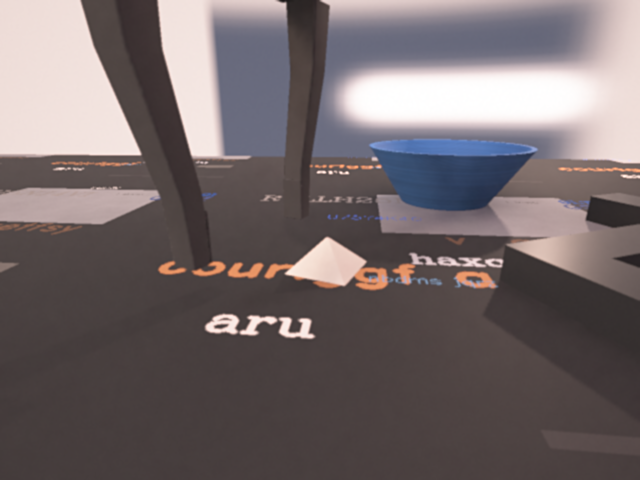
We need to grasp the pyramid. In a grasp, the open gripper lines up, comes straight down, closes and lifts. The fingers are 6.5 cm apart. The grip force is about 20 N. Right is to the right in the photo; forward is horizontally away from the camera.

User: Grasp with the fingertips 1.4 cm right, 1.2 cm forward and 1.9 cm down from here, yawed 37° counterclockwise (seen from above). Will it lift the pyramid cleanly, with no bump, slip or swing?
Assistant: No
